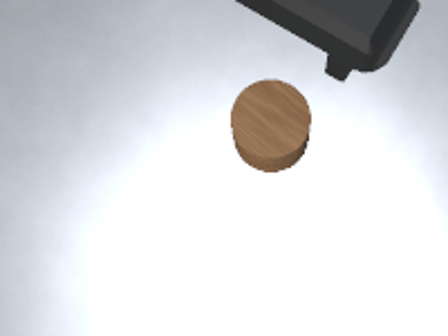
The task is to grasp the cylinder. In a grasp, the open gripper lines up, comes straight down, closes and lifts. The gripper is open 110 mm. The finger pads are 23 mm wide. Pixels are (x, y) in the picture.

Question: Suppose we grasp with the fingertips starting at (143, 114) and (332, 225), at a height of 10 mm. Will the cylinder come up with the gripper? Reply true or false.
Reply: false
